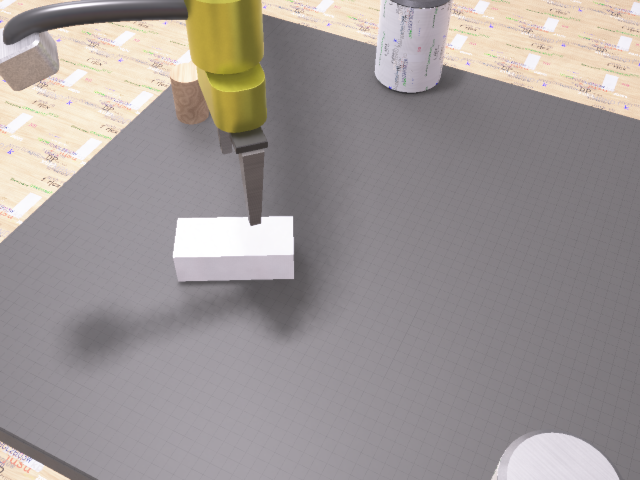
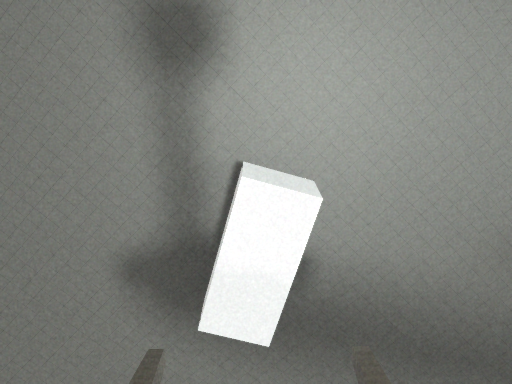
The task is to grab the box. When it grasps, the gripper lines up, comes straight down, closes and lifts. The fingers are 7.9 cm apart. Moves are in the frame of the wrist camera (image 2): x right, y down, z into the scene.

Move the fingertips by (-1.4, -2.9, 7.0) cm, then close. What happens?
It's held firmly, and lifts cleanly.

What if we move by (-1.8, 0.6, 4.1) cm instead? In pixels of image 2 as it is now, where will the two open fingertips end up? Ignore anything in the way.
(149, 332) and (298, 330)

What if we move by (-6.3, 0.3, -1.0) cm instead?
(0, 373) and (199, 370)

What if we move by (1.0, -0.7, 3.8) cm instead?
(202, 311) and (353, 309)

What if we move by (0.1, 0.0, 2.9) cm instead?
(180, 330) and (338, 327)

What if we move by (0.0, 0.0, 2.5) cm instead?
(177, 333) and (338, 330)

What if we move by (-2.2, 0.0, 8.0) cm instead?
(160, 300) and (285, 298)

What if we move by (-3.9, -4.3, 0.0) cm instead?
(73, 252) and (260, 249)

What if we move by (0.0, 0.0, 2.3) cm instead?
(176, 334) and (339, 332)
